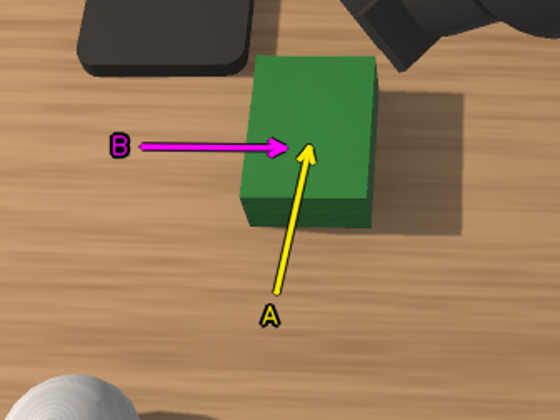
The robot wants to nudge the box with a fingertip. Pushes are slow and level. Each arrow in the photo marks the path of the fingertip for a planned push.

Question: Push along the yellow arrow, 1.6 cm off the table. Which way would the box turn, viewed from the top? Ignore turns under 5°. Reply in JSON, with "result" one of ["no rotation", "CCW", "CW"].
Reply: {"result": "no rotation"}
